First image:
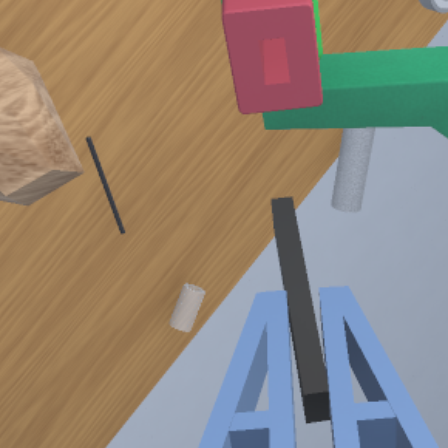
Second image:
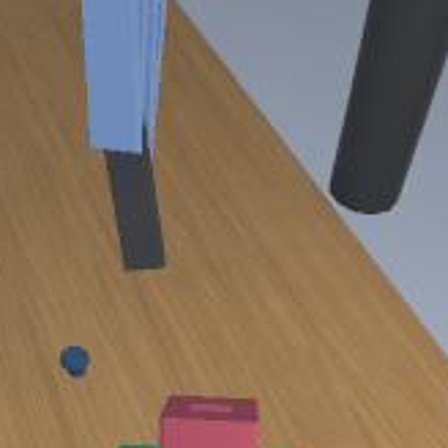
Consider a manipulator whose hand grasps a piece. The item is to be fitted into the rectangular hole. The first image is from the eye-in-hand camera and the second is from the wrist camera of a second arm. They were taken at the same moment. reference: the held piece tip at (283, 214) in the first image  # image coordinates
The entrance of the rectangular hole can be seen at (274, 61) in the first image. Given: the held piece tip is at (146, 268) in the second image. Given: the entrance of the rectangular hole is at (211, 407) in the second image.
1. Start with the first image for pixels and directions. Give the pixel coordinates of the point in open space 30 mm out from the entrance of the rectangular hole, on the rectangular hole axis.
(279, 143)

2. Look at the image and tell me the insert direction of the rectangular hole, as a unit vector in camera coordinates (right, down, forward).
[-0.10, -0.70, 0.71]

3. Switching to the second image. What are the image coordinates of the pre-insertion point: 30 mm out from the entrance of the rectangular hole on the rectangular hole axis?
(215, 271)

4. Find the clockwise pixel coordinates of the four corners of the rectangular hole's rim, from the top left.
(191, 403), (232, 405), (231, 412), (189, 410)

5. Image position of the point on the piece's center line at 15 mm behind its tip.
(133, 191)

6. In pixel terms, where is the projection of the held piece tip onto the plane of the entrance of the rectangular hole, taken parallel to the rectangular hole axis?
(147, 402)

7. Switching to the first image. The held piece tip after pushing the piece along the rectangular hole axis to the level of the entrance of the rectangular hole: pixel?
(277, 129)

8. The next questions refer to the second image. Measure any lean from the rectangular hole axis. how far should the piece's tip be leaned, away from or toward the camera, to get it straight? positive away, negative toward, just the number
-3.1°

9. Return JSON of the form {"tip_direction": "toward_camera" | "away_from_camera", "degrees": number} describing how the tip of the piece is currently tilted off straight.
{"tip_direction": "away_from_camera", "degrees": 3.1}

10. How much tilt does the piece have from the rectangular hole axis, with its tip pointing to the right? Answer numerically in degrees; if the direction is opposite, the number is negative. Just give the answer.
+8.7

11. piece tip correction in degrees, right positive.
-8.7

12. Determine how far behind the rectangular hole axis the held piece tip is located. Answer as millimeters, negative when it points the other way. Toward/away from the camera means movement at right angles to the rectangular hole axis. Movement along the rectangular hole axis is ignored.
+2.9

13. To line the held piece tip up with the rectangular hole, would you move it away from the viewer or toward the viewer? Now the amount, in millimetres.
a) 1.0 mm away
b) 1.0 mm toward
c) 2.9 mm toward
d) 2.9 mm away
c

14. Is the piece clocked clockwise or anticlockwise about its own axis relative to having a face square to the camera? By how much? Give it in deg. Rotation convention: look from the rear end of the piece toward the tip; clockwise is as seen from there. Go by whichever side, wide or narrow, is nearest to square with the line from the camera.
Hard to tell from this view: somewhere between 18.0° clockwise and 15.0° anticlockwise. A closer look or another angle would help.
